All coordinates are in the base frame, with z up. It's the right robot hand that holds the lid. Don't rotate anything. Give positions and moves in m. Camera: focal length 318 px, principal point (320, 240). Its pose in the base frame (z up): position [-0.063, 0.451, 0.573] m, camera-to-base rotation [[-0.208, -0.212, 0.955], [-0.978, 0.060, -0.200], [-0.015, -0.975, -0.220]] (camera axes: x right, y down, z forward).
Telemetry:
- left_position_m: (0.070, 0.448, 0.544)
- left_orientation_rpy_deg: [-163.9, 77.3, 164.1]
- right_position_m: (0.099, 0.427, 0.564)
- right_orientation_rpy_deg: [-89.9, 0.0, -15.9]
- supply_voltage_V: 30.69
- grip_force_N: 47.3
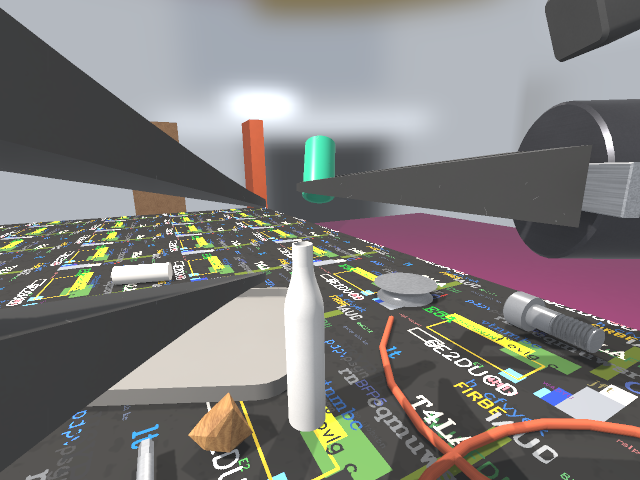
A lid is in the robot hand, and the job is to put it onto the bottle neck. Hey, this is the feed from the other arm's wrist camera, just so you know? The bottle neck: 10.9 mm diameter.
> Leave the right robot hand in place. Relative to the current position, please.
(0.000, 0.000, 0.000)
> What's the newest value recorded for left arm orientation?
[-163.9, 77.3, 164.1]
